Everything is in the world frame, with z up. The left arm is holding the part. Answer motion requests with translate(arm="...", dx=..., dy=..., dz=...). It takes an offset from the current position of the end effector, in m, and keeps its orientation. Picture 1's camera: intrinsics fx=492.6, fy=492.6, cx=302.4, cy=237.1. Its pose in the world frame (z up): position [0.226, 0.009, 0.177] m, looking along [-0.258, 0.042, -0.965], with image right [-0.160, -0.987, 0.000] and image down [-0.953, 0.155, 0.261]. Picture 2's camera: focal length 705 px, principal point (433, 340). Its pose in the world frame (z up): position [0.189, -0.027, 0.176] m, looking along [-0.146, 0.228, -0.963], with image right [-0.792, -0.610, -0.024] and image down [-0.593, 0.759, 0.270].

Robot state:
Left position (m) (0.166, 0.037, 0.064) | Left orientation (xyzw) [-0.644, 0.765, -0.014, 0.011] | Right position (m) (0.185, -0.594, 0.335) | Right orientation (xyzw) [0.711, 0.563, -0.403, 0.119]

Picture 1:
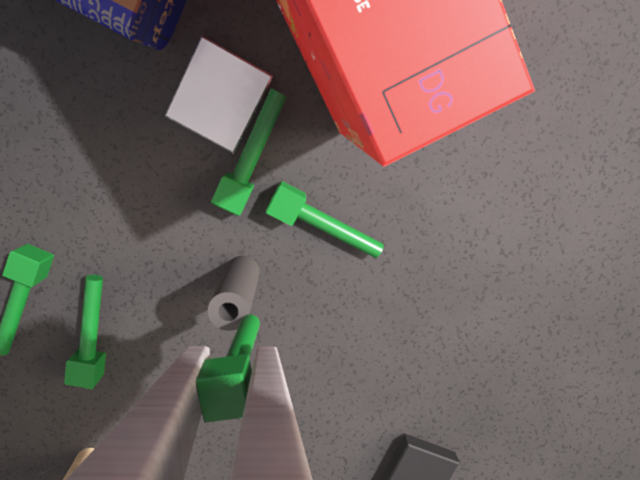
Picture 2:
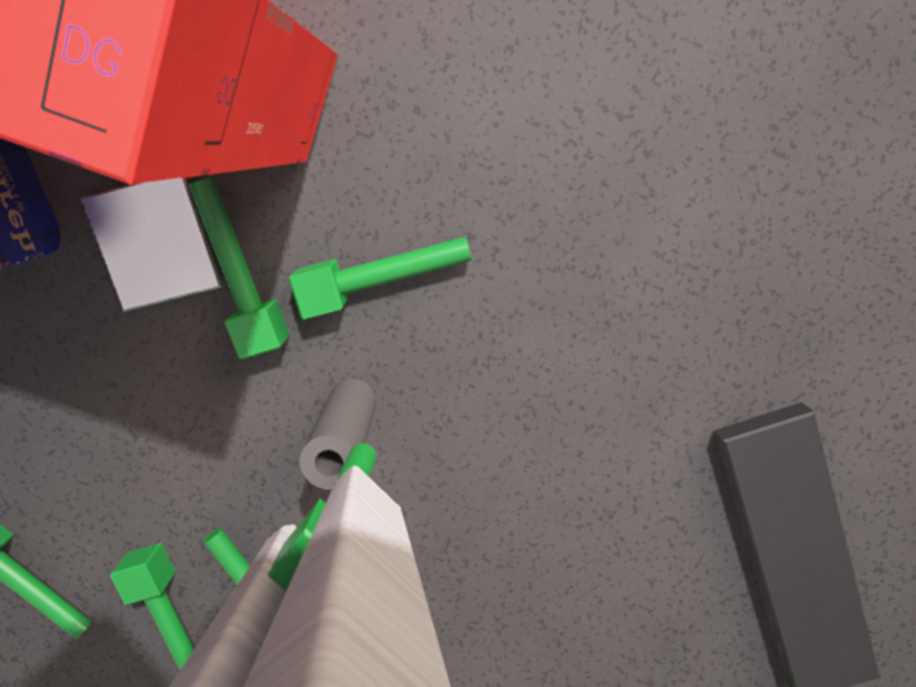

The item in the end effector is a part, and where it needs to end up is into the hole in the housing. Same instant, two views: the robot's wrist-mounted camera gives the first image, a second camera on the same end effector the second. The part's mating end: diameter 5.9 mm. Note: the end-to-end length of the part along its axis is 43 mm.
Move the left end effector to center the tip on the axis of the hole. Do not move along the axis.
translate(arm="left", dx=0.005, dy=0.006, dz=0.000)
